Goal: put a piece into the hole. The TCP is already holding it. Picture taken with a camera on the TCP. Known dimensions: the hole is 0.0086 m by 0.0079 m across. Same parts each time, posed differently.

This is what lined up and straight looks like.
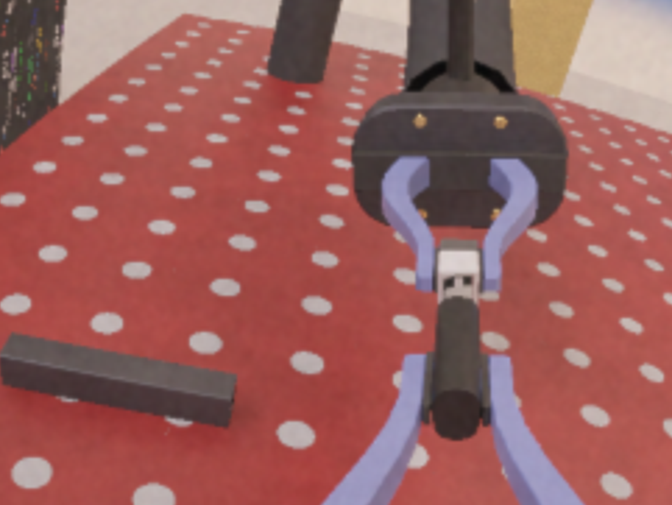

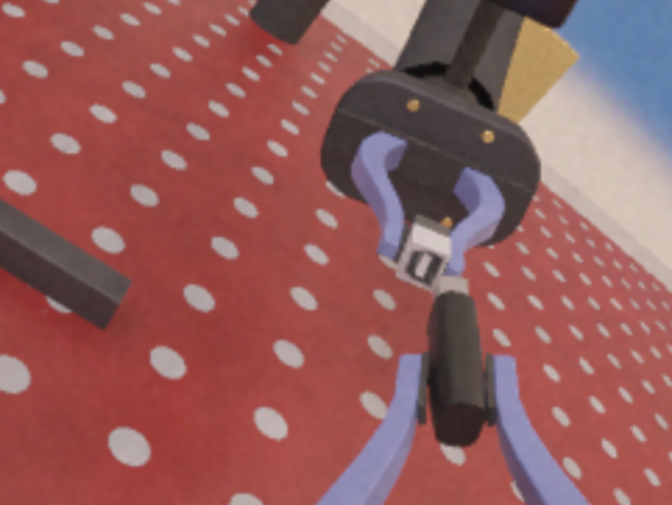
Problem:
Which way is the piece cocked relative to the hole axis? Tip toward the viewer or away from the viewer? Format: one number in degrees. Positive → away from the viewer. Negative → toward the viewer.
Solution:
-9

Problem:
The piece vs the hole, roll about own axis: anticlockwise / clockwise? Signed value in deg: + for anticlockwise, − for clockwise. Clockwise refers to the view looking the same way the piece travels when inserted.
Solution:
8

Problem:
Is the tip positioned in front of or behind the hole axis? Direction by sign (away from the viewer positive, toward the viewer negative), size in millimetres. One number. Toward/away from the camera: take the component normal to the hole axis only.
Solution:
4.5

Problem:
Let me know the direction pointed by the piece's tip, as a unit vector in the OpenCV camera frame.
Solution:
[-0.03, -0.60, 0.80]

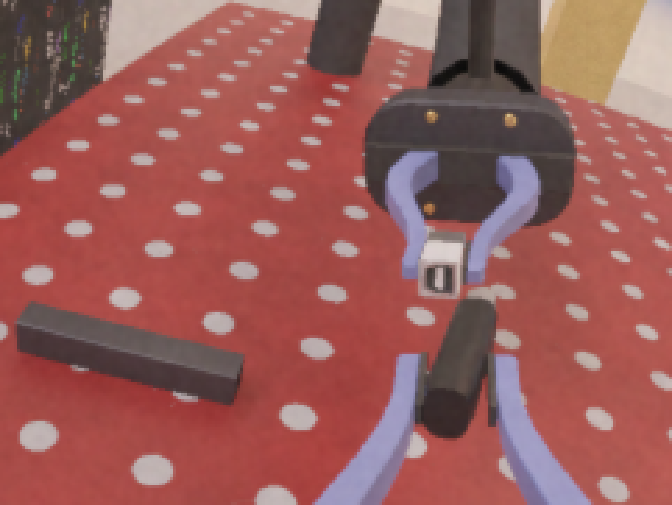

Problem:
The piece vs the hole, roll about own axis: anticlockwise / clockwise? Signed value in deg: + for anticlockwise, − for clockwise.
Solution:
1

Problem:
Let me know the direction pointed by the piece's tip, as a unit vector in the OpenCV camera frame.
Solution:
[0.20, -0.49, 0.85]

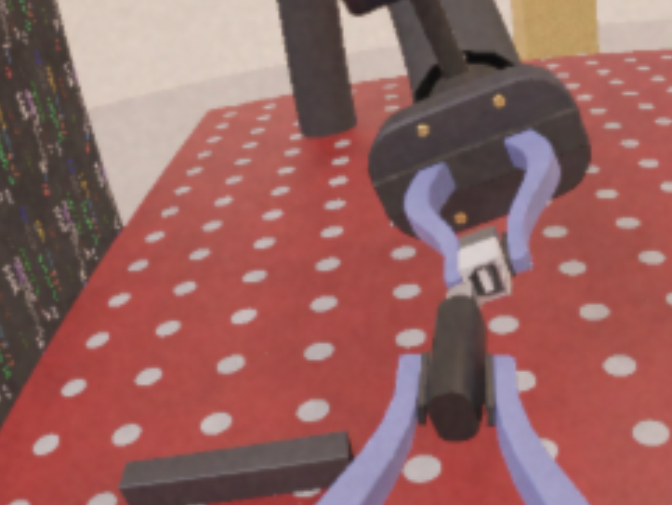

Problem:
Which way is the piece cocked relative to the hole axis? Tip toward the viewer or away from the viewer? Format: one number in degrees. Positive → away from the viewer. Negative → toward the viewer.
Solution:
-2

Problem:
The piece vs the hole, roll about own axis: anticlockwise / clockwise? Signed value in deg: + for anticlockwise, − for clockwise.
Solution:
-2

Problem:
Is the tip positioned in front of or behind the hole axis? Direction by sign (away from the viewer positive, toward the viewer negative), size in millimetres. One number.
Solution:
3.9

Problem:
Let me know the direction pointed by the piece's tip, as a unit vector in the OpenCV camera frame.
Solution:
[0.07, -0.52, 0.85]

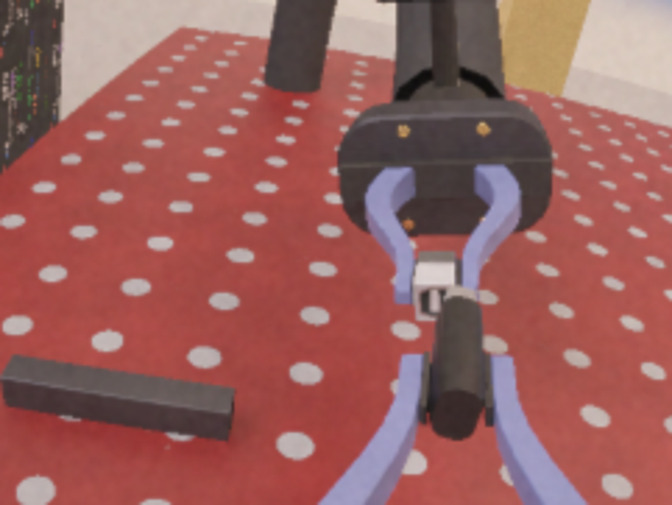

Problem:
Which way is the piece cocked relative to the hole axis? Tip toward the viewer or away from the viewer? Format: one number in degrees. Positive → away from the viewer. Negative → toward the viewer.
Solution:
0

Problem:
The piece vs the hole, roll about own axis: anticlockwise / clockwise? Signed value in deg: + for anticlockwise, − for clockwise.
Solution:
-18

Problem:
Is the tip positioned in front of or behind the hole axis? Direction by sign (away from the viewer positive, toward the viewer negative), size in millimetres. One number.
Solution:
-4.0

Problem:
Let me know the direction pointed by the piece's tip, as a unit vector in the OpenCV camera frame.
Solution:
[0.03, -0.50, 0.86]

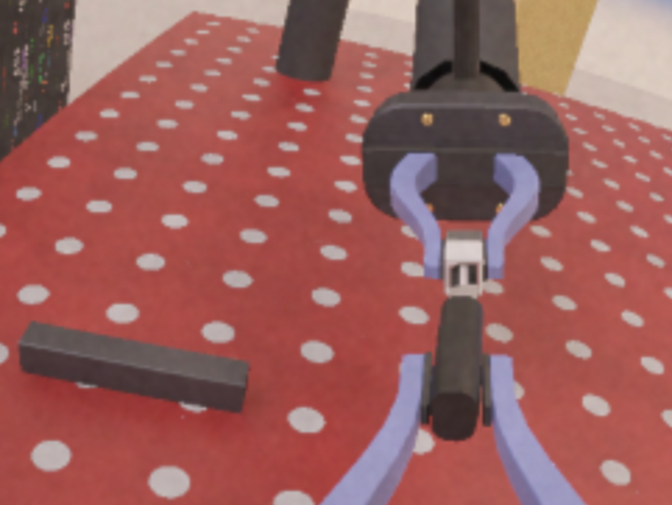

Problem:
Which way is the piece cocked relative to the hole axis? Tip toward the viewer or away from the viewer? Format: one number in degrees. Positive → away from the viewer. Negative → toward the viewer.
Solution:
-1

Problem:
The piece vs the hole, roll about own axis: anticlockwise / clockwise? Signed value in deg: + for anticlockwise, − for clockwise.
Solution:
0

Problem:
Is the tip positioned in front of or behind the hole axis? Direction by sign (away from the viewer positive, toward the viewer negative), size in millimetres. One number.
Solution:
-3.1

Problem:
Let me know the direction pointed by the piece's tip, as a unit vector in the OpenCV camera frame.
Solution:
[0.07, -0.52, 0.85]

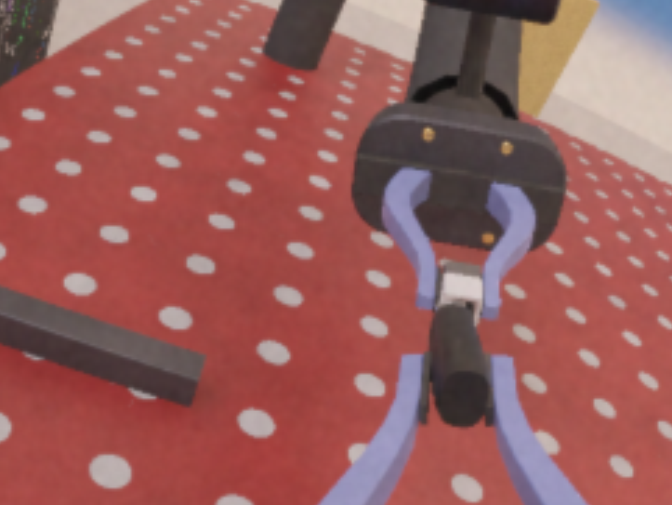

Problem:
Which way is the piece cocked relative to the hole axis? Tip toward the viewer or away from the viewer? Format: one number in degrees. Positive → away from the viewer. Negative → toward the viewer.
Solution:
9

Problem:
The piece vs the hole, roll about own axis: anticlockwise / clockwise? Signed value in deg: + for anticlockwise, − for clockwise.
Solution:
-2

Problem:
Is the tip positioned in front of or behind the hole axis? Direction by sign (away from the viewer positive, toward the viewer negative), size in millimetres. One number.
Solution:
-3.2

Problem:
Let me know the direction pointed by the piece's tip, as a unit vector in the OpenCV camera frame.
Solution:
[-0.05, -0.36, 0.93]

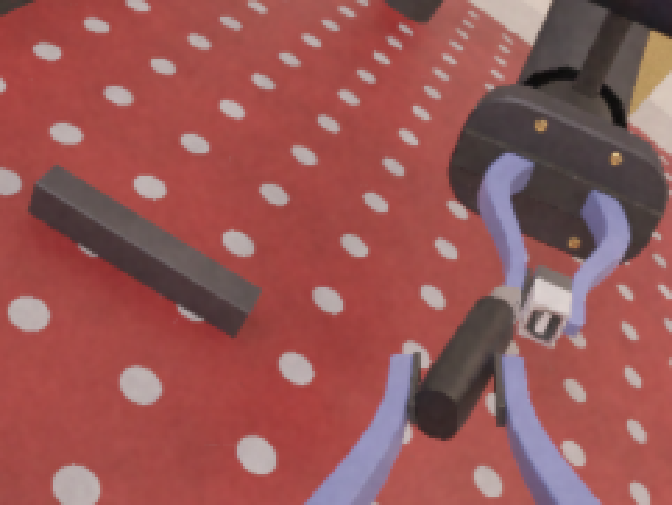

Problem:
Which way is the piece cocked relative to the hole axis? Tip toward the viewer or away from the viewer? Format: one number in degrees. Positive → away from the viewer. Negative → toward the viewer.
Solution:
-2

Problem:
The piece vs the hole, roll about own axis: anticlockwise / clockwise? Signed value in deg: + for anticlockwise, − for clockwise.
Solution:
20

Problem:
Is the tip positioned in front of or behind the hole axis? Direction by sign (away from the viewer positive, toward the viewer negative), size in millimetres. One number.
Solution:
-6.6

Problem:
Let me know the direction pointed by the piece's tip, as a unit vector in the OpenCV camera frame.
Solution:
[0.36, -0.50, 0.79]
